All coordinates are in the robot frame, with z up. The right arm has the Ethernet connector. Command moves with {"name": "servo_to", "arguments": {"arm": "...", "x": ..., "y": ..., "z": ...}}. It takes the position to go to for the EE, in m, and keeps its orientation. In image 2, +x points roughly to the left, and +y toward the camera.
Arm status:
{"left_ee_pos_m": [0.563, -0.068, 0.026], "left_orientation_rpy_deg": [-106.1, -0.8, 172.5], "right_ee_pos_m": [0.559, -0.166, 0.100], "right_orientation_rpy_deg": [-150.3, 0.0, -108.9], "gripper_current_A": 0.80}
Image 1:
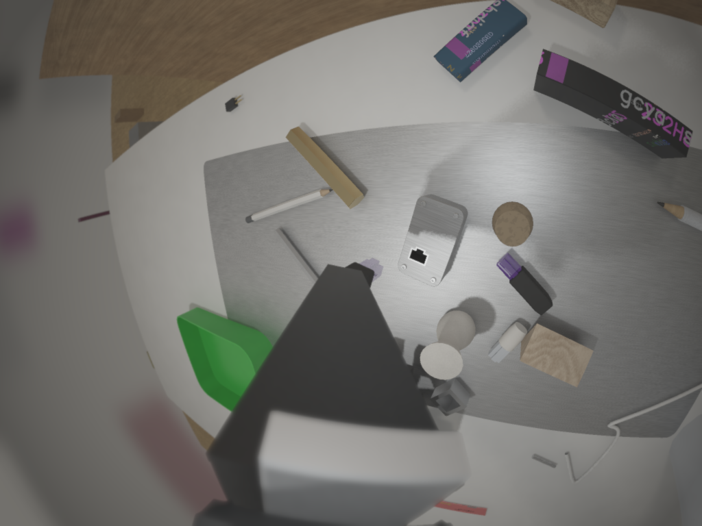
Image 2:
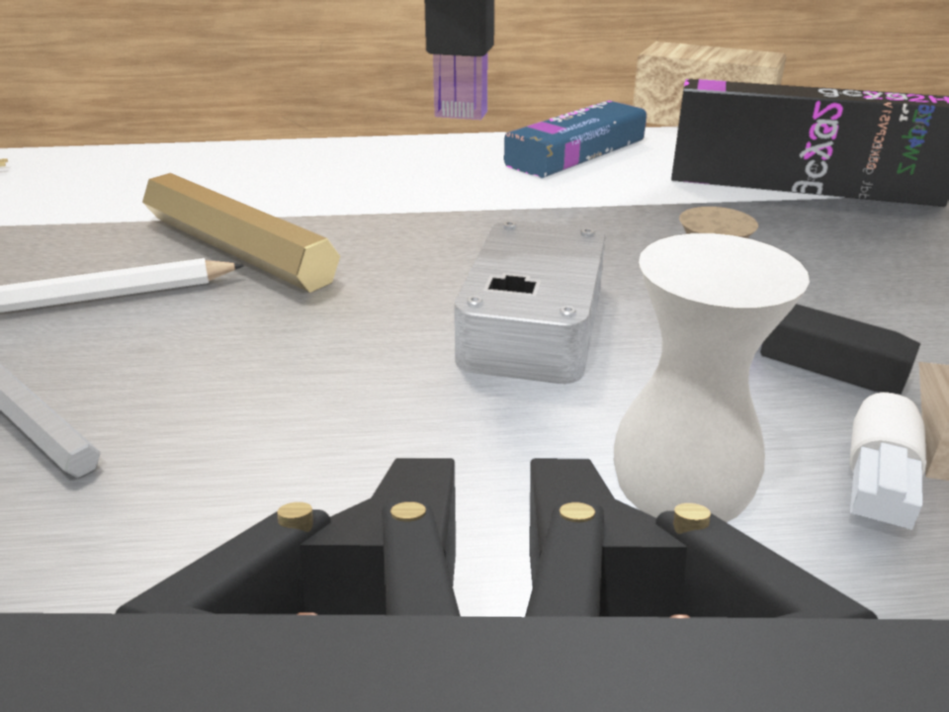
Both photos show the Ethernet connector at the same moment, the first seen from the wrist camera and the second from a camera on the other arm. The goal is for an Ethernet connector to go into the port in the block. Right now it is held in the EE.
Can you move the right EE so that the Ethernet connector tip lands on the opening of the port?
{"name": "servo_to", "arguments": {"arm": "right", "x": 0.546, "y": -0.161, "z": 0.055}}
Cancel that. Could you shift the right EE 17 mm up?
{"name": "servo_to", "arguments": {"arm": "right", "x": 0.559, "y": -0.166, "z": 0.117}}
